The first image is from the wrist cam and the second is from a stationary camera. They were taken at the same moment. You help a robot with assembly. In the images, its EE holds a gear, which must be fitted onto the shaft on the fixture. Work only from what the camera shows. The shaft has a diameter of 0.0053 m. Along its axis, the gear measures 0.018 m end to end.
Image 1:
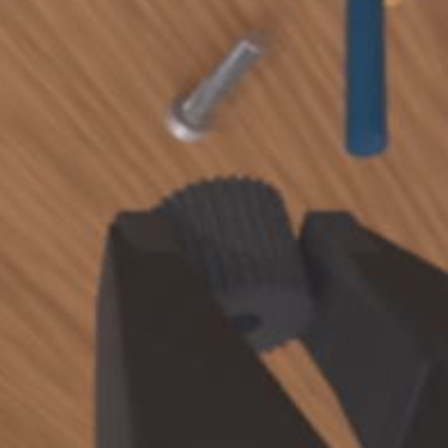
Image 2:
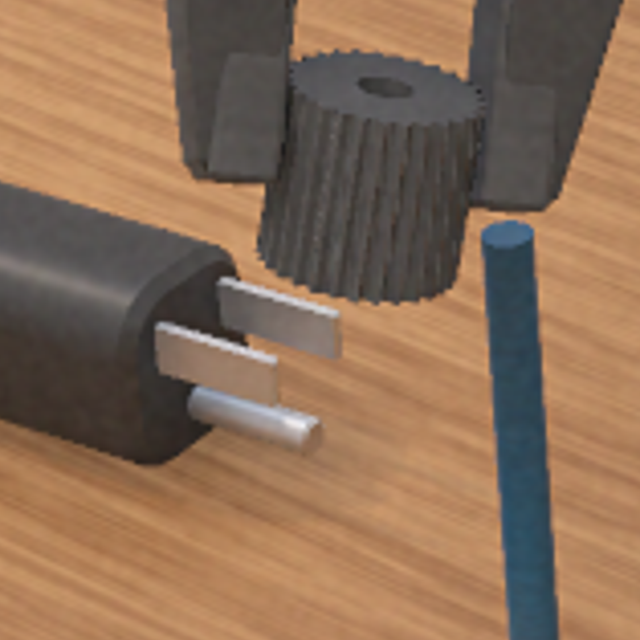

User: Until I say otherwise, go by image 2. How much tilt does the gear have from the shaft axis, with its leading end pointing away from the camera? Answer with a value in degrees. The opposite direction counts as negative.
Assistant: -6
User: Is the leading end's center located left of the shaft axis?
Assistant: Yes
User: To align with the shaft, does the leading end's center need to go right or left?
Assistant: Right
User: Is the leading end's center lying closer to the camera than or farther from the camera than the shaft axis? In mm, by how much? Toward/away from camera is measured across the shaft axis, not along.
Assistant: Closer, 15 mm
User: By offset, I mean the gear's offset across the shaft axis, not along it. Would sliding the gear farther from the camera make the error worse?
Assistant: No
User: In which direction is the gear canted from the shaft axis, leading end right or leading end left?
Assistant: Left
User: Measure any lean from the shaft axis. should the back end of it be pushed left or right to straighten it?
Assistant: left
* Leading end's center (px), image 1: x=212, y=218
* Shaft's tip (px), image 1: x=366, y=145
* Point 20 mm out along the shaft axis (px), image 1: x=367, y=272
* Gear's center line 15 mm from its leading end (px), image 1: x=235, y=305
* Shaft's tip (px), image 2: x=507, y=233
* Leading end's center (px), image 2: x=356, y=263
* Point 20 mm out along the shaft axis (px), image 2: x=495, y=52
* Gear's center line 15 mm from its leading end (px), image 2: x=380, y=117
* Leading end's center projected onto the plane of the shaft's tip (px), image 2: x=361, y=319
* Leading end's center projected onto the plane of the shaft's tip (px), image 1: x=215, y=183
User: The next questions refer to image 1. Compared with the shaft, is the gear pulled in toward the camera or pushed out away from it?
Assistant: Pushed out
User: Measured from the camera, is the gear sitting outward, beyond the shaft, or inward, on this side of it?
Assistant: Outward
